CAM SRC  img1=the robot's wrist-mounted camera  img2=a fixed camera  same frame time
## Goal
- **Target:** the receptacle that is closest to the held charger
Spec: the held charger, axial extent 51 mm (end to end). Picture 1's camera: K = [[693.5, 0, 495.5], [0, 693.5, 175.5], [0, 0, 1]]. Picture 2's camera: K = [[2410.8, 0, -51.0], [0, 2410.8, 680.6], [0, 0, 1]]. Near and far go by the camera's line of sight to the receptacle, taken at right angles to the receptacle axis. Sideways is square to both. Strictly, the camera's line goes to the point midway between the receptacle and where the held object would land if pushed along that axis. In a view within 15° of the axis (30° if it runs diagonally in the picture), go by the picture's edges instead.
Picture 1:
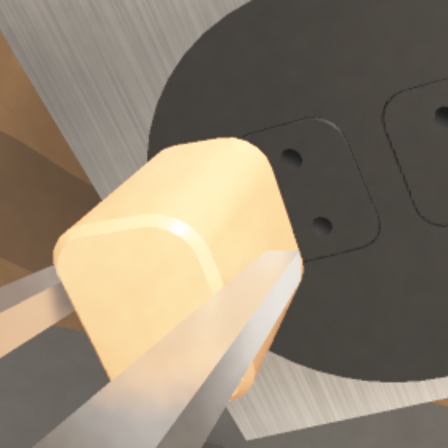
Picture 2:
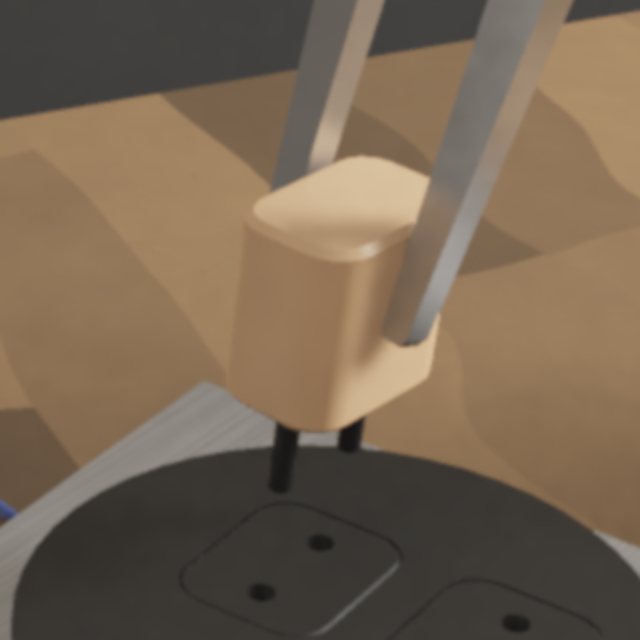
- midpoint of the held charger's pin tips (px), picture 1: (258,184)
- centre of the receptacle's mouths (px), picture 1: (306,193)
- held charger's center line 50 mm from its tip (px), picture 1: (157,320)
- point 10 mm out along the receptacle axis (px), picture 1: (295,213)
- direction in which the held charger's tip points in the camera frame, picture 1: [0.00, -0.40, 0.91]
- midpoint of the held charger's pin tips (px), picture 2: (314,468)
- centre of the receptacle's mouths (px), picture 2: (291,567)
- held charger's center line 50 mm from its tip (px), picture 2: (352,207)
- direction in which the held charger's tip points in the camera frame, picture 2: [-0.03, 0.79, 0.62]
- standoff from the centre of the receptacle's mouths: 13.9 mm
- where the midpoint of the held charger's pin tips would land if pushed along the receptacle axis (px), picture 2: (307,534)
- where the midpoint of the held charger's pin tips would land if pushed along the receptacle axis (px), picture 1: (277,159)

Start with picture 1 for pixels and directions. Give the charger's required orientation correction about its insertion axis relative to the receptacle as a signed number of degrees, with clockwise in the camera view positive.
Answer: -7°

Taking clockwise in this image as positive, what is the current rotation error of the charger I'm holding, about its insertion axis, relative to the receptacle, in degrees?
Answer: +7°

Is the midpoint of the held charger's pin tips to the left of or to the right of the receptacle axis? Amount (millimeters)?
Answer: left, 10.1 mm

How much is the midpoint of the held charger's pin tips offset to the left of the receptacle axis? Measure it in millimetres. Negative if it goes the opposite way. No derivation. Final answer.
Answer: 10.1

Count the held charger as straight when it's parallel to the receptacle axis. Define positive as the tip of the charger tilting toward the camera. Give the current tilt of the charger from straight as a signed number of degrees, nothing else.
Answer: -2

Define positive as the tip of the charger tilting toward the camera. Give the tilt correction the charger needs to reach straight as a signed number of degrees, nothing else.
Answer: 2

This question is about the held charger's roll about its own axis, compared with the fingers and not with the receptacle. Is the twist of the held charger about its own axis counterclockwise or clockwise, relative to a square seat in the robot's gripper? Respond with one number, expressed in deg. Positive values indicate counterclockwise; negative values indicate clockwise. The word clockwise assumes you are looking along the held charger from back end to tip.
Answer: 10

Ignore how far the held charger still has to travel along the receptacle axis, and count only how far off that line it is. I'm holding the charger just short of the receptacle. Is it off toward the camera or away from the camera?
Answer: It's off toward the camera.

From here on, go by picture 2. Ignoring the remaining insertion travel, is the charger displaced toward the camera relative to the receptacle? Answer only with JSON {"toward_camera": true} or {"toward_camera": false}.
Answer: {"toward_camera": false}
